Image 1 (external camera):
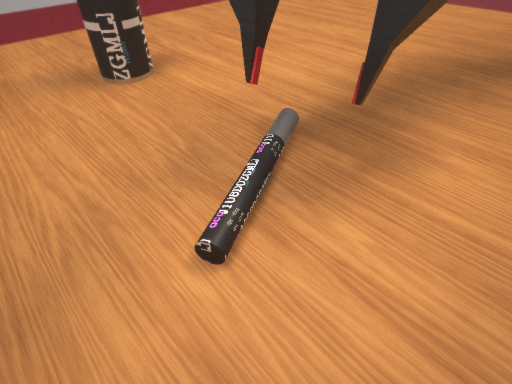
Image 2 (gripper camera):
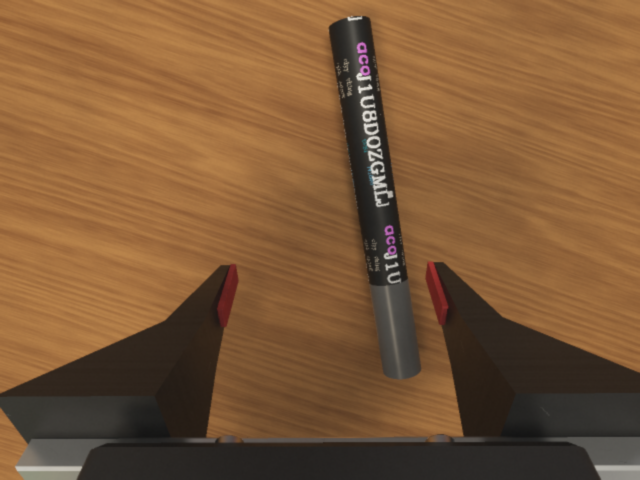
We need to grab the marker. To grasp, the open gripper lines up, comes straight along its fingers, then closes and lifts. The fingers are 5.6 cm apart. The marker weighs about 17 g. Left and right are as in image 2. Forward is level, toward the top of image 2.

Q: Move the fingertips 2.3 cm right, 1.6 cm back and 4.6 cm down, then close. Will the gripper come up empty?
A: No.

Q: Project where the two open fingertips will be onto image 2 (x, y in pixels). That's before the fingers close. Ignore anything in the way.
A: (317, 284) and (454, 282)

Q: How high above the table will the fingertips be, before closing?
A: 0.9 cm
